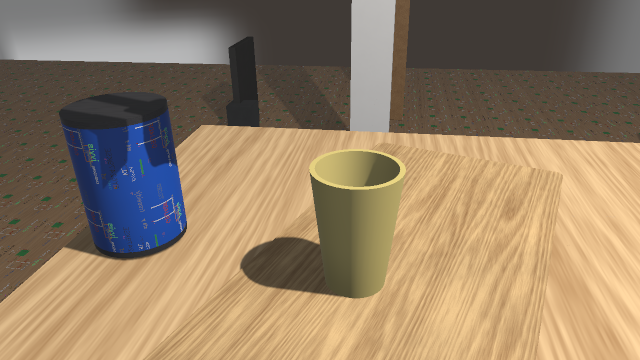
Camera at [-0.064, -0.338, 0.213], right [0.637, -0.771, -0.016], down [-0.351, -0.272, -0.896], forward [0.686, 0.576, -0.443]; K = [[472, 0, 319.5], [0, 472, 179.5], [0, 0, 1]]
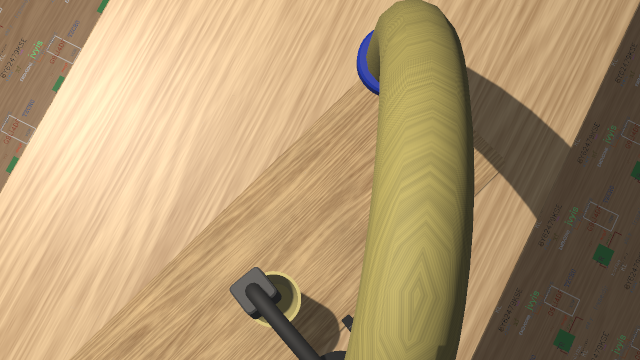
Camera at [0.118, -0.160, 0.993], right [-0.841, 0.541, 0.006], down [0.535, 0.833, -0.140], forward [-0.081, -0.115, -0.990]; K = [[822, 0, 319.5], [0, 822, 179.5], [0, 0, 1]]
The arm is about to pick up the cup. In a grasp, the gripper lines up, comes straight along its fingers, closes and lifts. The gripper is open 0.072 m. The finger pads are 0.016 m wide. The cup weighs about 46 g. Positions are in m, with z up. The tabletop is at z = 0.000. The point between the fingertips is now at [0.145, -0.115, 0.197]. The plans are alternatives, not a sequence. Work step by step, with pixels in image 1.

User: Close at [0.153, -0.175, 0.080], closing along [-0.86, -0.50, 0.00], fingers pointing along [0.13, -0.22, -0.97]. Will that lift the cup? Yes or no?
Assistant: Open fingertips: [335, 204] and [349, 154]
Their height above the table: 0.080 m
Way in: clear.
The fingers overlap it by 0.009 m from their tips.
Width at the pads: 0.059 m
Once gripped, the pads press on it about 10° from head-on.
Weight: about 46 g
Center of mass: [355, 227]
The pads can hold that.
Answer: Yes

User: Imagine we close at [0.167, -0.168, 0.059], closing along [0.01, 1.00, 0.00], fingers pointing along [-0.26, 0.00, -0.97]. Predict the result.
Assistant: Open fingertips: [308, 181] and [392, 212]
Their height above the table: 0.059 m
Way in: a finger hits the cup at [405, 167].
Answer: A finger hits the cup on the way in.

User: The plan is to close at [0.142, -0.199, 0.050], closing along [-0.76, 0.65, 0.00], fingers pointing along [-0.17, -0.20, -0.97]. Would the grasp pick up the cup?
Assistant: Open fingertips: [306, 243] and [419, 231]
Their height above the table: 0.050 m
Way in: clear.
The fingers overlap it by 0.041 m from their tips.
Width at the pads: 0.057 m
Once gripped, the pads press on it about 10° from head-on.
Weight: about 46 g
Center of mass: [355, 227]
The pads can hold that.
Answer: Yes.

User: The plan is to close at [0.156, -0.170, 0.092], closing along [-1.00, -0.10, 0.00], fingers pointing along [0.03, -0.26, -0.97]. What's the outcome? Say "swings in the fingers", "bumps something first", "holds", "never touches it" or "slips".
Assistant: Open fingertips: [307, 177] and [367, 139]
Their height above the table: 0.092 m
Way in: clear.
Between the pads: nothing. They close 0.003 m short of it.
Answer: never touches it

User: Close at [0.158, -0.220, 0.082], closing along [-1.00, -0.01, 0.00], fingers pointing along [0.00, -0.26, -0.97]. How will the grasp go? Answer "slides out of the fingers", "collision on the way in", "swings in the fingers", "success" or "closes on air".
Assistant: Open fingertips: [376, 217] and [437, 171]
Their height above the table: 0.082 m
Way in: clear.
The fingers overlap it by 0.008 m from their tips.
They meet a corner or a slope.
That's too steep for friction to hold.
Answer: slides out of the fingers

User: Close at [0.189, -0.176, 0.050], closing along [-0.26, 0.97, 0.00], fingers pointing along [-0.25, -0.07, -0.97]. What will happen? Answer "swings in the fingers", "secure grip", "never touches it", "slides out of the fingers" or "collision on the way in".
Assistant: Open fingertips: [328, 189] and [423, 208]
Their height above the table: 0.050 m
Way in: clear.
The fingers overlap it by 0.019 m from their tips.
They meet a corner or a slope.
That's too steep for friction to hold.
Answer: slides out of the fingers
